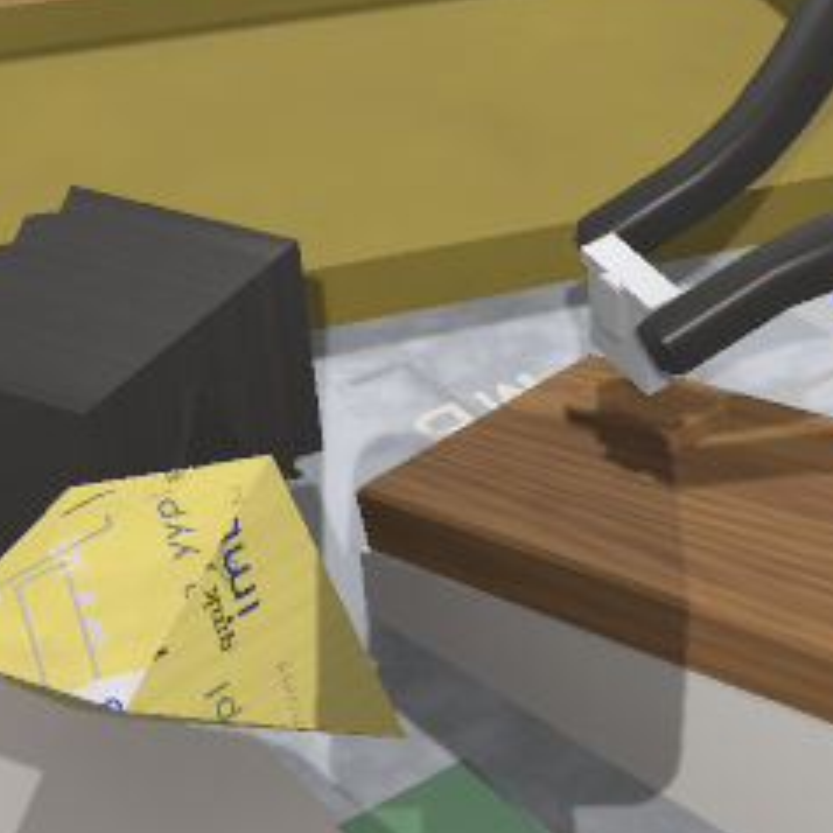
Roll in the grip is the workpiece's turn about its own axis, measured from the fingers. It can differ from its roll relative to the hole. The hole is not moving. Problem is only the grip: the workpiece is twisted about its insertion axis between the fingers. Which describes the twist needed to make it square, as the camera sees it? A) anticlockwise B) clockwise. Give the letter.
B
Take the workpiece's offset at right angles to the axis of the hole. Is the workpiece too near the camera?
No
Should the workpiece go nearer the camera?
Yes
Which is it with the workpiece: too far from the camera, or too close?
Too far from the camera, 5.8 mm.
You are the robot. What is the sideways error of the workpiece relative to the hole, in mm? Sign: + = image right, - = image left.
-0.9 mm
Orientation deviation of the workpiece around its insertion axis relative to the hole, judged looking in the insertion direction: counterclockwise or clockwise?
clockwise
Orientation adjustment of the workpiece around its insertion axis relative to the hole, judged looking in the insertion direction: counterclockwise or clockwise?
counterclockwise
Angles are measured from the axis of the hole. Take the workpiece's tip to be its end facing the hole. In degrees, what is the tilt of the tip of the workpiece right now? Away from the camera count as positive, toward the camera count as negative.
+19.0°
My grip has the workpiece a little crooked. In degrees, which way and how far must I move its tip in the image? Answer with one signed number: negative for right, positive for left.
-6.0°
